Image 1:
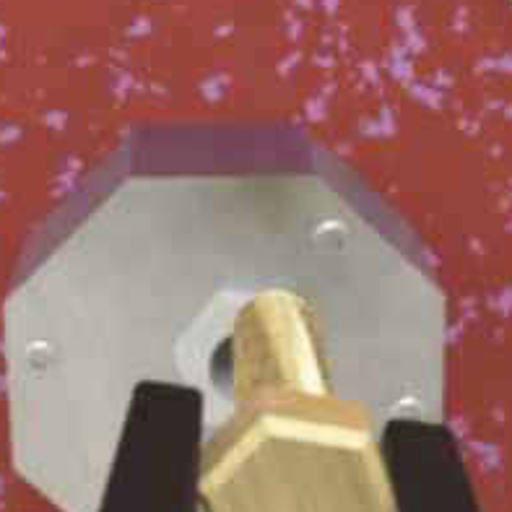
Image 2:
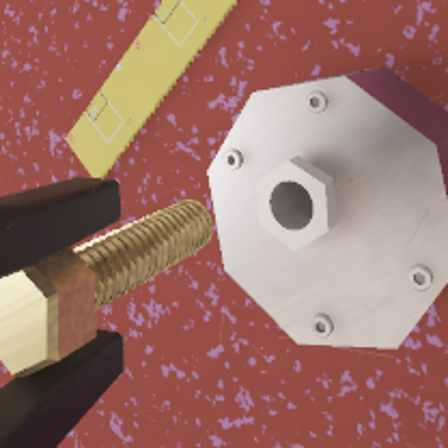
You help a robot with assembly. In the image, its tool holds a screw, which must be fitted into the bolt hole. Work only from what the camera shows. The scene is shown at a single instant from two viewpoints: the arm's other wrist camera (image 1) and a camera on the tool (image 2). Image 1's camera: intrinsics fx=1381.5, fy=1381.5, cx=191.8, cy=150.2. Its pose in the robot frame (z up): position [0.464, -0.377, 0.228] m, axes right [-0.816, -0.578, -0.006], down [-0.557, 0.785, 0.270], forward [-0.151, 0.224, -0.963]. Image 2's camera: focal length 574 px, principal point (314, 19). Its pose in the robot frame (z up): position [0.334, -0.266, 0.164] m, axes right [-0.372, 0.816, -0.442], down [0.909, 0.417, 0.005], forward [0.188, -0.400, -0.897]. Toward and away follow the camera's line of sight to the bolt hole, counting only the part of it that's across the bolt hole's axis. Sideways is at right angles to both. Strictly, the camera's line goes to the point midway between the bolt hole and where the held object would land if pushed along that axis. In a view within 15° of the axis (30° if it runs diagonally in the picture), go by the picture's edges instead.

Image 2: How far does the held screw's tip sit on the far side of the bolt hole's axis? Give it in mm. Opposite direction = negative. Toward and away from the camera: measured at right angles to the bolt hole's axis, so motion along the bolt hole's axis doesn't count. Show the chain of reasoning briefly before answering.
Image 2: tip at (193, 223), bolt hole at (291, 205)
Image 1: tip at (275, 330), bolt hole at (250, 368)
Let g be the gap along the axis, d the offset away from image 2's camera, and s the offset downward in image 2
s ≈ -7.7 mm
In image 2 it looks 21.7 mm out along the axis: 0.55 g + 0.83 d + 0.04 s = 21.7
In image 1 it looks -4.7 mm out along the axis: 0.42 g - 0.87 d + 0.26 s = -4.7
Solving: g = 20.4 mm, d = 13.0 mm
Final answer: 13.0
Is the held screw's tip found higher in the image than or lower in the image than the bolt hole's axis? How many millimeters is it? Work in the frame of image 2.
7.7 mm higher
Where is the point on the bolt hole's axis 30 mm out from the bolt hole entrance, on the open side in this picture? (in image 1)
(258, 465)
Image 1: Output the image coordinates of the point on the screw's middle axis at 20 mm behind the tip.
(284, 396)
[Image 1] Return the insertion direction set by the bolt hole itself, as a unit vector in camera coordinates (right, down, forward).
[0.01, -0.27, 0.96]
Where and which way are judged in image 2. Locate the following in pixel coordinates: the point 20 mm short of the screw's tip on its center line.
(131, 255)
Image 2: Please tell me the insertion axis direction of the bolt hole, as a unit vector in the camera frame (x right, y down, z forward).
[0.44, 0.00, 0.90]
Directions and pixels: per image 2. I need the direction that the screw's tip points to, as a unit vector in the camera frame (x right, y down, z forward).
[0.44, 0.00, 0.90]
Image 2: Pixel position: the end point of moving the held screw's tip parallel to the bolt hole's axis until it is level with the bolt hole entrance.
(241, 198)
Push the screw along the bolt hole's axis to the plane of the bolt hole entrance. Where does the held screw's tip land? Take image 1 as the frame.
(268, 276)
